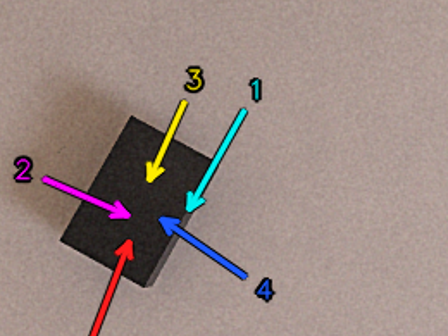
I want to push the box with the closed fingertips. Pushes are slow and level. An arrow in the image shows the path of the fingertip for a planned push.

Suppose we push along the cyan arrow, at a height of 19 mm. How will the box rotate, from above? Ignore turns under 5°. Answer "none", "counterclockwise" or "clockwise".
clockwise
